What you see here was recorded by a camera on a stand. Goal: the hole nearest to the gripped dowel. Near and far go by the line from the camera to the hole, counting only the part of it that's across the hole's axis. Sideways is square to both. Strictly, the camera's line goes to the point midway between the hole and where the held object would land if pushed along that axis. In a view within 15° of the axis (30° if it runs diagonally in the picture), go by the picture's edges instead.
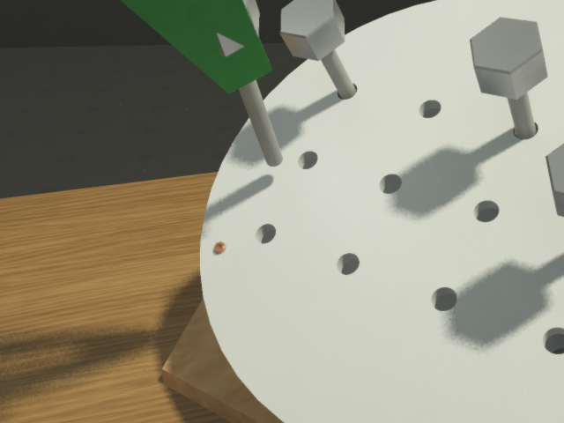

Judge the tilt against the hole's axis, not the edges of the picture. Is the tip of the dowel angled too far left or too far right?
Too far left
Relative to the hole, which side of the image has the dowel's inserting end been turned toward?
Left
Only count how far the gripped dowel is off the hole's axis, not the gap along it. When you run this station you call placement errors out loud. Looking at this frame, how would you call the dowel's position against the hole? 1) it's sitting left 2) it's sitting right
1
